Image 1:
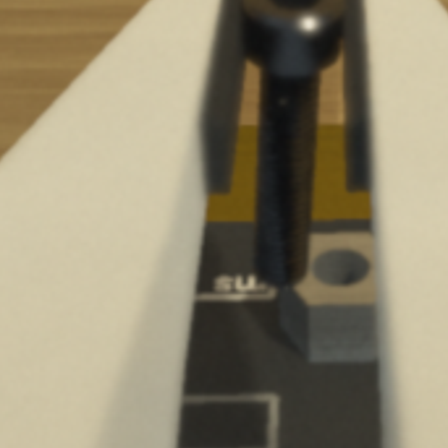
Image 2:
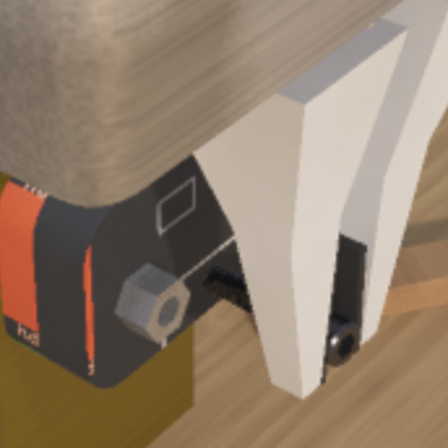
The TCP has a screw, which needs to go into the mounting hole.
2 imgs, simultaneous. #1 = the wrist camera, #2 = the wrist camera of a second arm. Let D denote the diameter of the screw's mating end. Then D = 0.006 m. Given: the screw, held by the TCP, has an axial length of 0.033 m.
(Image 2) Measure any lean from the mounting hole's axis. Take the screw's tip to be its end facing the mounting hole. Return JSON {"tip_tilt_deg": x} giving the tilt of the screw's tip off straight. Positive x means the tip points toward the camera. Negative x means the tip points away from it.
{"tip_tilt_deg": -5.5}

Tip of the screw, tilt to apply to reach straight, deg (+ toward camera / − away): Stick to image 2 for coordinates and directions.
5.5°
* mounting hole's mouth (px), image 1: [340, 267]
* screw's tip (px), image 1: [280, 270]
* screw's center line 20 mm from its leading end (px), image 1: [288, 116]
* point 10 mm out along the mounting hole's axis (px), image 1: [339, 195]
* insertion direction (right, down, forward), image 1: [0.00, 0.90, 0.43]
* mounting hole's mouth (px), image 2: [168, 311]
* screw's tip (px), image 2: [212, 277]
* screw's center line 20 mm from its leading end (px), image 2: [290, 317]
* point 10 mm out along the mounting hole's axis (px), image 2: [208, 332]
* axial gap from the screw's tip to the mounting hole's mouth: 6.2 mm
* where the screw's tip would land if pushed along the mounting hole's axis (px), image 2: [188, 265]
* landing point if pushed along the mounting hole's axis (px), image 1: [282, 316]

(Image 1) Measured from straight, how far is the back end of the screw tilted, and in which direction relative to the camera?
3.7°, toward the camera

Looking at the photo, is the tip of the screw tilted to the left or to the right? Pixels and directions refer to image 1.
To the left.
